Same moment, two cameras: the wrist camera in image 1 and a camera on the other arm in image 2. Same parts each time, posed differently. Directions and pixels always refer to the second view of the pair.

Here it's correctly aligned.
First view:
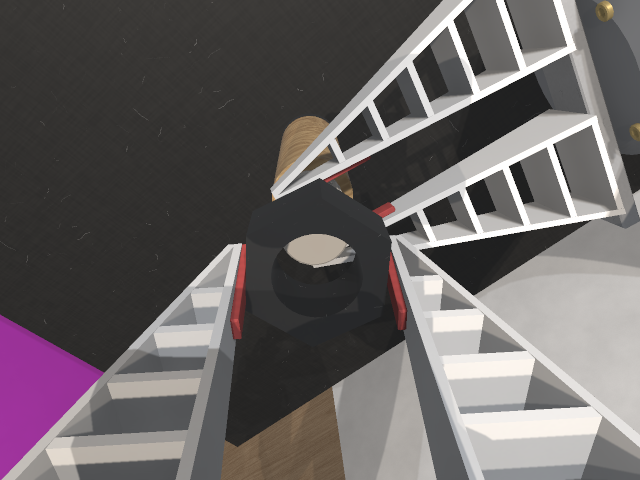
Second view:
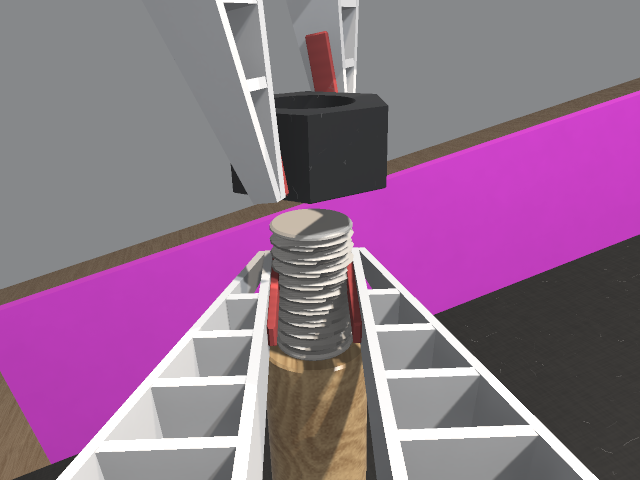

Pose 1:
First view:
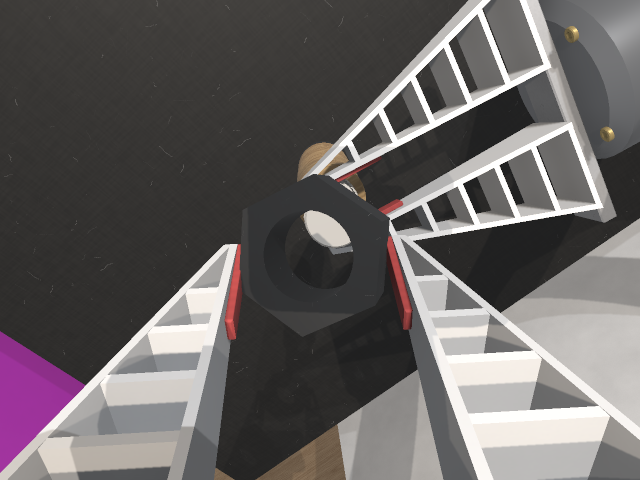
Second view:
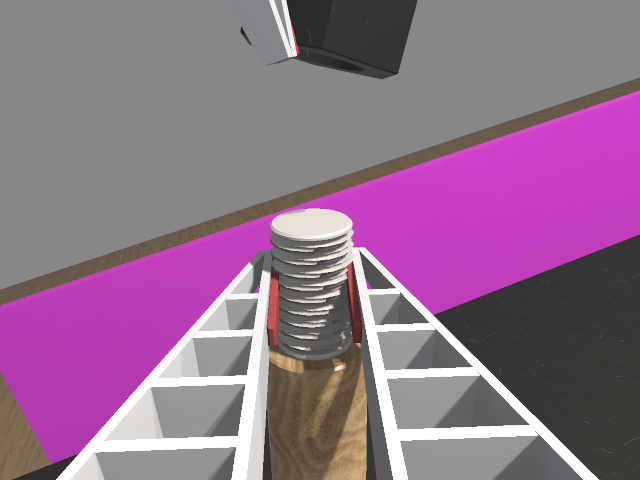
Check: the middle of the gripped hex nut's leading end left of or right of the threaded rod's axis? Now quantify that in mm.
right, 2.6 mm
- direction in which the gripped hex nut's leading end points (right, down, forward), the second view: [-0.24, 0.95, 0.22]
